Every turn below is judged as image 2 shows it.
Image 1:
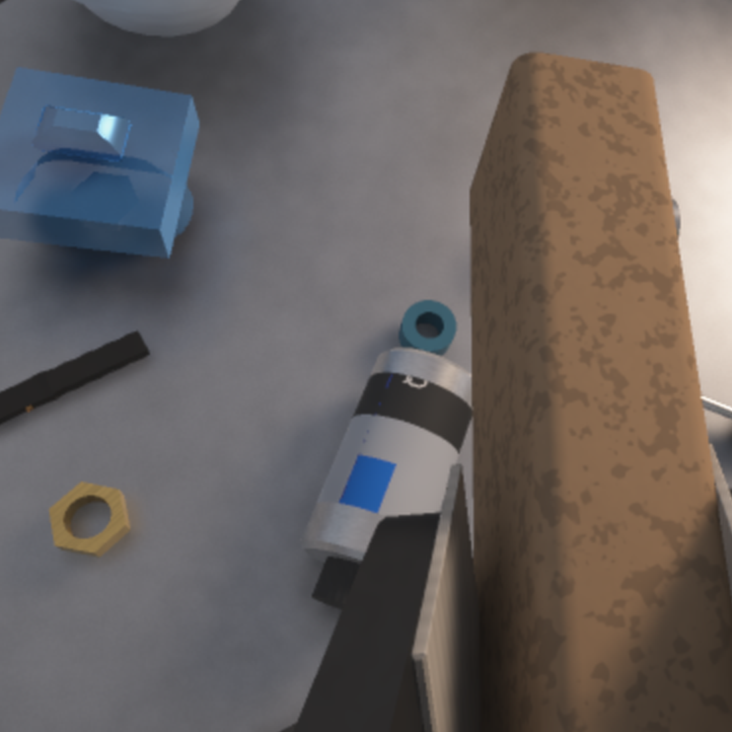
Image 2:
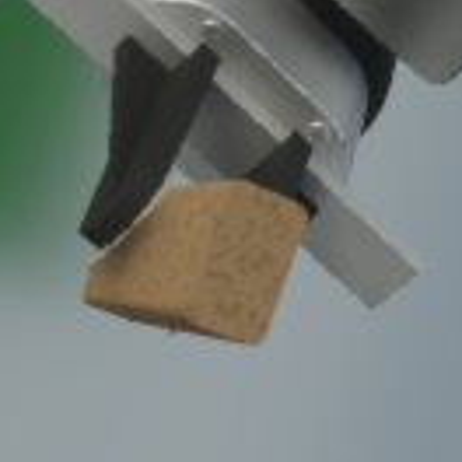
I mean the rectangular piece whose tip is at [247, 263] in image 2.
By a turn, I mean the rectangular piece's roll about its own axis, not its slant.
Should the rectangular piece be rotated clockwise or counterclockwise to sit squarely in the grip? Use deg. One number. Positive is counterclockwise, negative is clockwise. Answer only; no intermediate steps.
-18

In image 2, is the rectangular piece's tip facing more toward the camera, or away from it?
toward
